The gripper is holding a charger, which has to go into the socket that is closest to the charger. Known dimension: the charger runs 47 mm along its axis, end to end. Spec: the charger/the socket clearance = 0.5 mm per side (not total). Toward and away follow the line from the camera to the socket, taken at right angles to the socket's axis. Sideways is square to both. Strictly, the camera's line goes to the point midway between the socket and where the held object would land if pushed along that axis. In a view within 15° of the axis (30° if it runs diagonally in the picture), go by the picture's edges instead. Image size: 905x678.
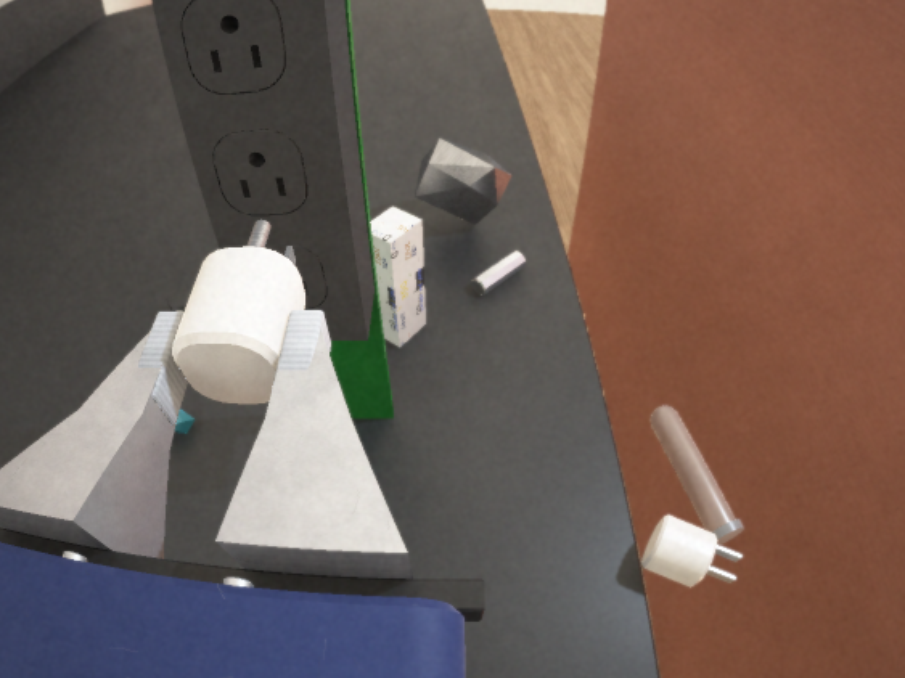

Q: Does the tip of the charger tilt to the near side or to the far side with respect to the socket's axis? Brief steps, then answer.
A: If it were straight, the charger would be seen about 41° from end-on
It's seen about 44° from end-on
Its back end leans 44 - 41 = 3° to the far side, so its tip points to the near side
=> near side
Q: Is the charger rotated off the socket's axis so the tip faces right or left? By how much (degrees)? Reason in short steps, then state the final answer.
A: Tip at (267,240)
30 mm back along its center line: (243,320)
If it were straight, that would be at (240,315)
The difference has a component of 4.6 px right
At about 3.89 px/mm, that's 4.6 / 3.89 = 1.2 mm
Its back end leans asin(1.2 / 30) = 2° that way, so its tip points left
=> left, 2°
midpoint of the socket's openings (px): (260,174)
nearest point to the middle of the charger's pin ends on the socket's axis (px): (233,231)
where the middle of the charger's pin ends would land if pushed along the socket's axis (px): (289,183)
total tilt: 4°
